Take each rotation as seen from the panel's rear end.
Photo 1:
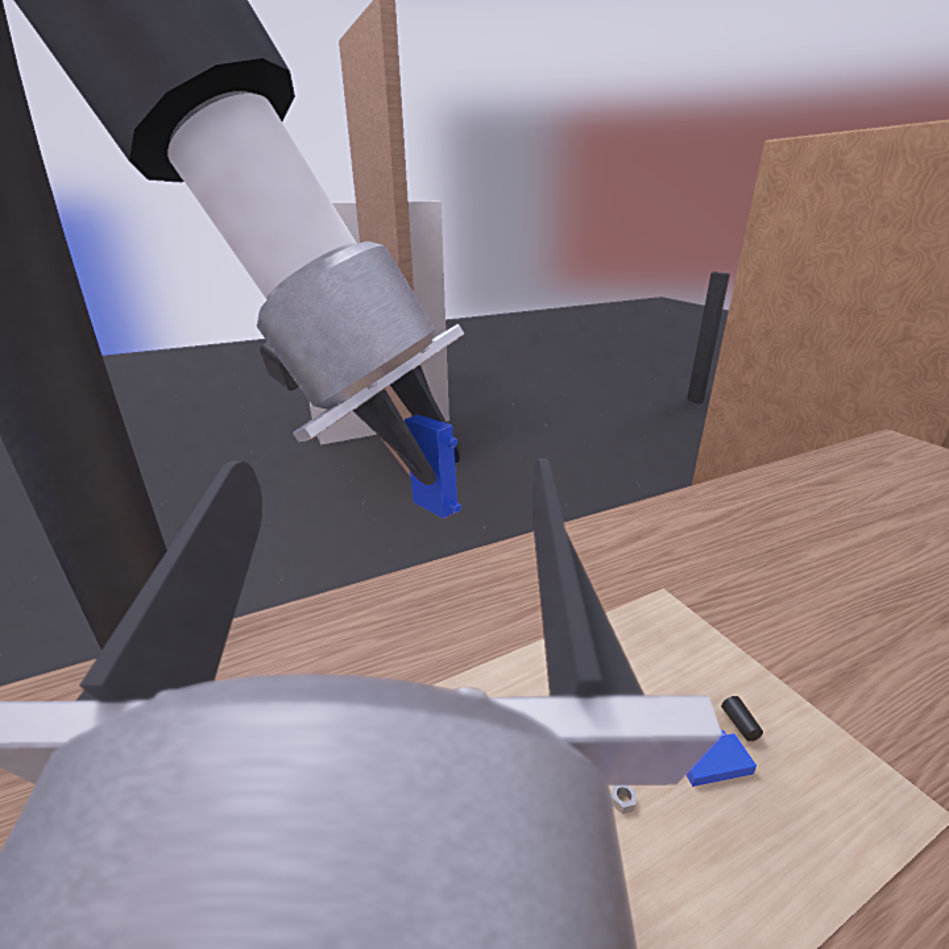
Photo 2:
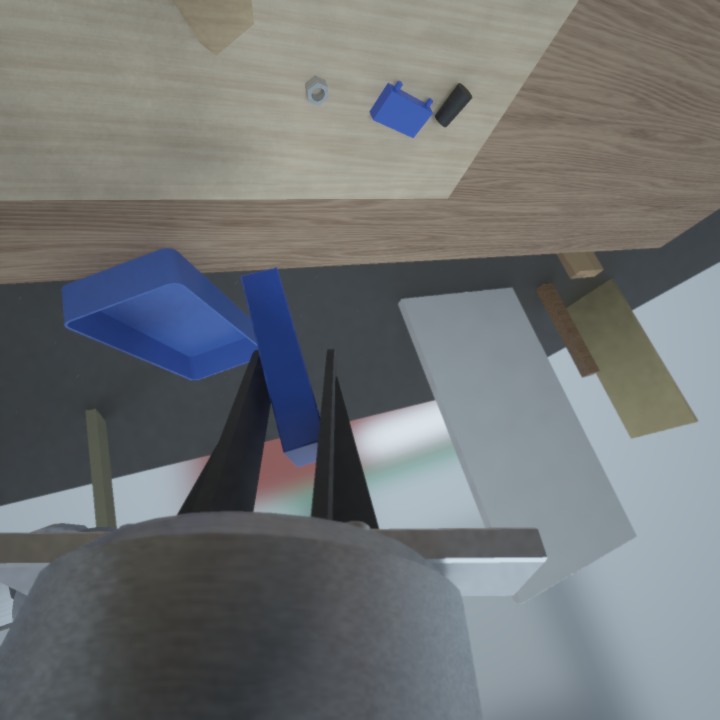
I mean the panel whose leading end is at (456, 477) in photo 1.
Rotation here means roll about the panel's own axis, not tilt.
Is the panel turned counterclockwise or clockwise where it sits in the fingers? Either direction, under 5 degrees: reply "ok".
Counterclockwise
